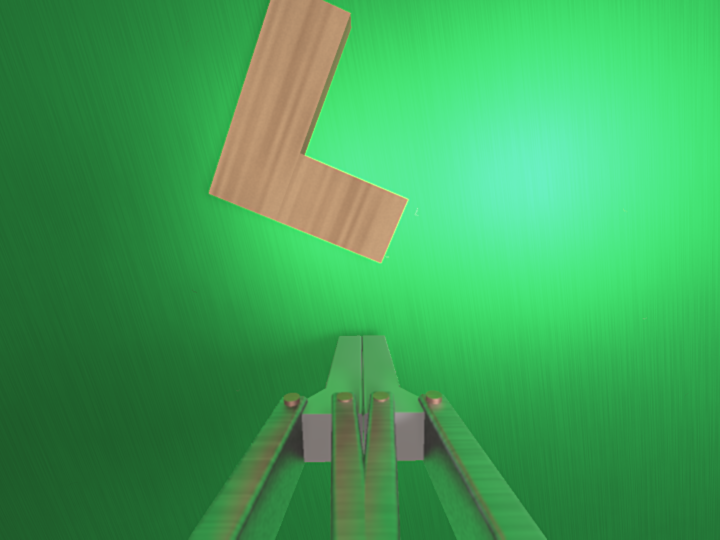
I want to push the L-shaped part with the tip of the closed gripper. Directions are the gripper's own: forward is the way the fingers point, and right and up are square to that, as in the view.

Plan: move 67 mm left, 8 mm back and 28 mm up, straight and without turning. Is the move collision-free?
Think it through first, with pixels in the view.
Path of the gripper's tip: (362, 352) to (190, 296)
Height above the table: 6 mm to 14 mm
Nothing is in the way.
Answer: Yes

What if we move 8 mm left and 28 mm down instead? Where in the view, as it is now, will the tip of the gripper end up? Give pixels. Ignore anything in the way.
(344, 411)
